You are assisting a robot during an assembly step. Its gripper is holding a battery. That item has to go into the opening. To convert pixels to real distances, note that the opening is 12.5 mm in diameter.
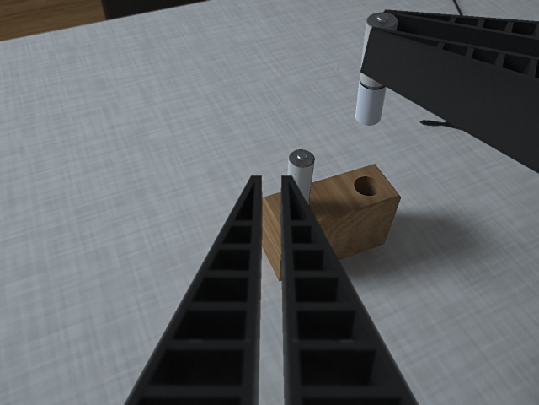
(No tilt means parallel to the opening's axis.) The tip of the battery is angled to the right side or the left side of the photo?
It is angled to the right side.
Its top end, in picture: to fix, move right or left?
right
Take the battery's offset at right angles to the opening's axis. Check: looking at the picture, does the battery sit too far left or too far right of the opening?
Too far left
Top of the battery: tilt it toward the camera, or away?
Away
